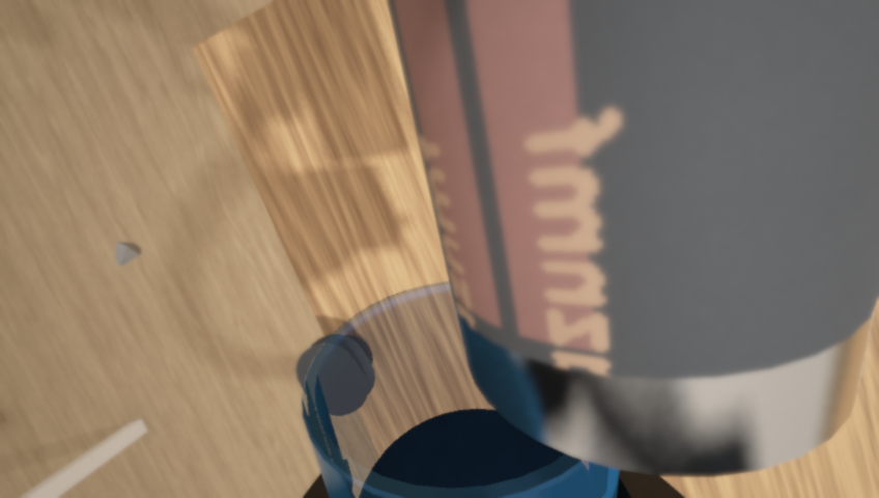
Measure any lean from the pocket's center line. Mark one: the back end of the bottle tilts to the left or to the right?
left

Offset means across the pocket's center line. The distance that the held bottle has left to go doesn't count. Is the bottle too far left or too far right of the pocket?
right

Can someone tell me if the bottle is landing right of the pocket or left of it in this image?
It's landing right of it.

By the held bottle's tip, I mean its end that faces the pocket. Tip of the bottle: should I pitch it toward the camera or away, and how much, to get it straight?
Away, 2°

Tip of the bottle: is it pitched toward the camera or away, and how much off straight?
Toward, 2°

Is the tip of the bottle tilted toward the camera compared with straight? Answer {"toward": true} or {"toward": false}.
{"toward": true}

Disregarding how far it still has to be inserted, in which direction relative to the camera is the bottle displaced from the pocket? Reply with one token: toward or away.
toward

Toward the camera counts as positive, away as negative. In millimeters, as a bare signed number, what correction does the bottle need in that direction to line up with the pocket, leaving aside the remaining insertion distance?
-1.6
